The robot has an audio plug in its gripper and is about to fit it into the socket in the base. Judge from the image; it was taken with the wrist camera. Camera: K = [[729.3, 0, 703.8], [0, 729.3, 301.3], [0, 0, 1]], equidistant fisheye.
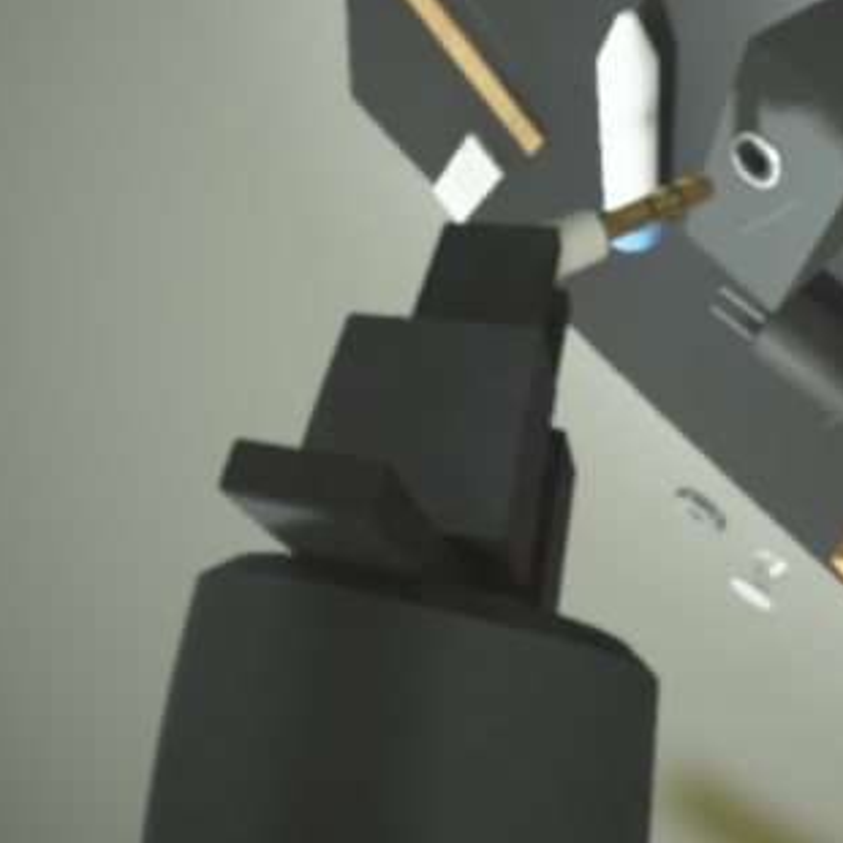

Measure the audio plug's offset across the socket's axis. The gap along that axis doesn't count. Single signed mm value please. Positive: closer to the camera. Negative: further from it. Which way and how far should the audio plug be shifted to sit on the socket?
5.6
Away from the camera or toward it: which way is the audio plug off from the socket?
away
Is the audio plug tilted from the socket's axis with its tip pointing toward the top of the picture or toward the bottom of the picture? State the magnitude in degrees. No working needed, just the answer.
11 degrees down
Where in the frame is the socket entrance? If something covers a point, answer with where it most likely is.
[754, 161]
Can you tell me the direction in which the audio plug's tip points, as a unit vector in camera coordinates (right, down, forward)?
[0.75, -0.40, 0.52]
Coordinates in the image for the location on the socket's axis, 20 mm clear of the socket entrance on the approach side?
[692, 206]
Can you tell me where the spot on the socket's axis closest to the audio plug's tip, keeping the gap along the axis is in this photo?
[725, 182]
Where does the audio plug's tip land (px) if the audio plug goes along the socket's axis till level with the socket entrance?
[736, 163]
